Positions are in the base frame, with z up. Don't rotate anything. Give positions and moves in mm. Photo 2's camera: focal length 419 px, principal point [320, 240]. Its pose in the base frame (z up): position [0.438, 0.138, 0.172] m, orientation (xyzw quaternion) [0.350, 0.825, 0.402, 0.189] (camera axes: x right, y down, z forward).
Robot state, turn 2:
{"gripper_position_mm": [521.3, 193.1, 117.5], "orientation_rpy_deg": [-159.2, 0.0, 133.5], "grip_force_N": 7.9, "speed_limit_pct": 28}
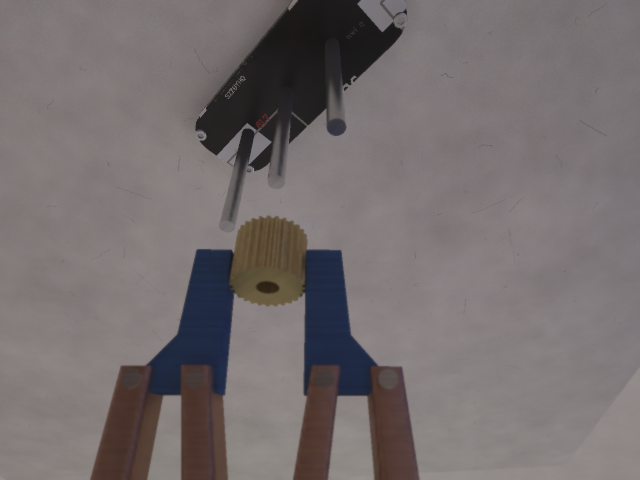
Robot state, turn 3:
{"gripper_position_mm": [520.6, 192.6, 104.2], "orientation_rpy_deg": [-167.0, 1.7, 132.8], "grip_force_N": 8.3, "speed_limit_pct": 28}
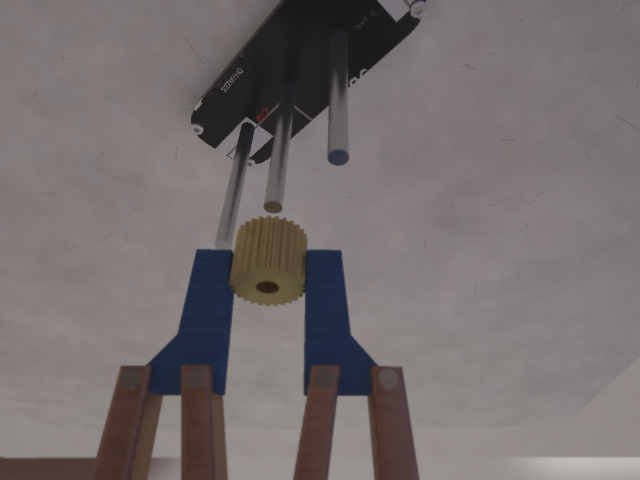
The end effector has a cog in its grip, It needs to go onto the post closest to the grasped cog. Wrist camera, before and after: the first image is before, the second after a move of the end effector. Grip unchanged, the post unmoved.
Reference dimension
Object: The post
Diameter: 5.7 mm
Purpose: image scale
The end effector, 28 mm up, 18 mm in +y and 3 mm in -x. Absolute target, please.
[517.6, 210.6, 132.2]
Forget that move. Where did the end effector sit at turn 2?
[521.3, 193.1, 117.5]
